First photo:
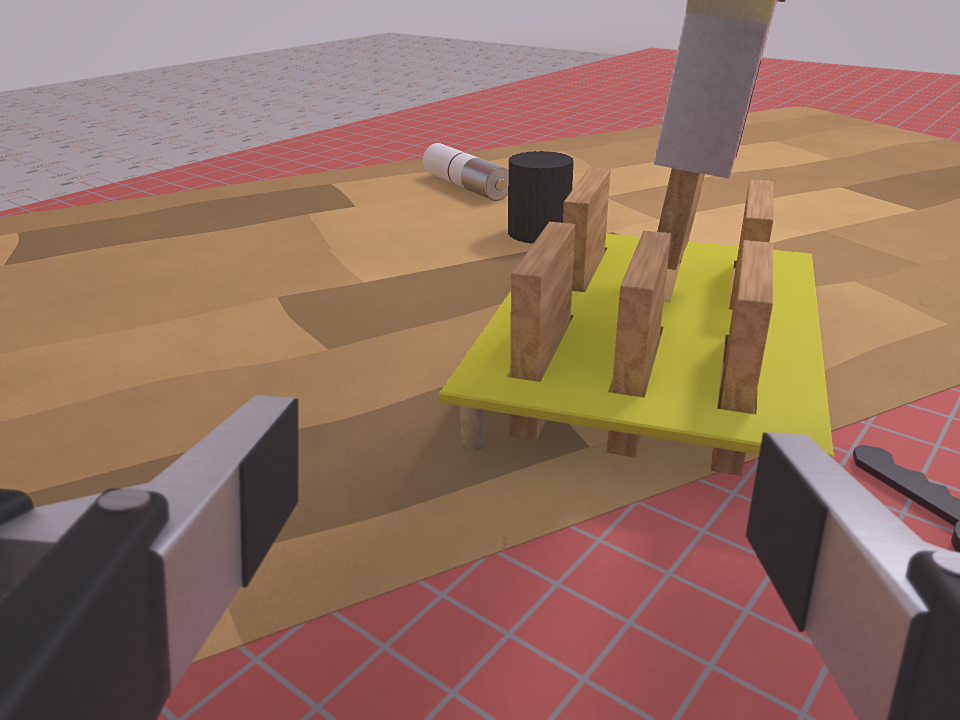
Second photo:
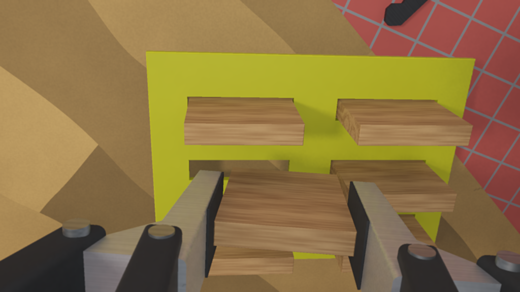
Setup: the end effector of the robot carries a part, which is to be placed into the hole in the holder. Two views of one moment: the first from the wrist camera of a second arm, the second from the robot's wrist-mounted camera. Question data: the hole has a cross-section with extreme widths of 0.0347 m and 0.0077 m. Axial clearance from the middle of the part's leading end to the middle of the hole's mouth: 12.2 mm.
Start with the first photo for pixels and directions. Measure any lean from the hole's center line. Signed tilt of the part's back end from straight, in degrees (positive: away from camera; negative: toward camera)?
+7°

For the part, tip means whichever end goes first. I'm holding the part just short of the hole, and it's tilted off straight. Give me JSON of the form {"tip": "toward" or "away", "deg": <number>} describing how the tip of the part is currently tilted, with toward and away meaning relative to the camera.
{"tip": "toward", "deg": 7}

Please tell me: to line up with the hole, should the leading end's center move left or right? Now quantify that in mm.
left, 1 mm

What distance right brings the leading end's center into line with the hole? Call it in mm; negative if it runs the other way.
-1

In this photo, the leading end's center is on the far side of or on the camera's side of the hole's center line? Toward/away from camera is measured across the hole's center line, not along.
camera's side

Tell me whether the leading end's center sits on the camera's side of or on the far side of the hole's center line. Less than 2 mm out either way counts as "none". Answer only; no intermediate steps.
camera's side

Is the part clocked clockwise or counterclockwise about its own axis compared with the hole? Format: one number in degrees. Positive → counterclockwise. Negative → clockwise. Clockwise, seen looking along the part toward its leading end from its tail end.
-1

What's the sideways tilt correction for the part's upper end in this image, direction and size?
Left, 7°

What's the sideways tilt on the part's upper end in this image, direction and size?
Right, 7°
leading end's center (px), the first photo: (670, 252)
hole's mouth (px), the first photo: (662, 275)
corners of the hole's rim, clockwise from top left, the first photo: (656, 252), (682, 255), (670, 302), (640, 298)
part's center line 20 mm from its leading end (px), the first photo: (688, 175)
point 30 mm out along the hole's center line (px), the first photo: (674, 169)
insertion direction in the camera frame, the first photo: [0.01, 0.87, 0.48]
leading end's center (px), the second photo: (283, 180)
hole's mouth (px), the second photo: (239, 170)
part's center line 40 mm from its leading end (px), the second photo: (284, 238)
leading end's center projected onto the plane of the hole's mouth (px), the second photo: (279, 164)
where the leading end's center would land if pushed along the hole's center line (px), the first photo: (665, 296)
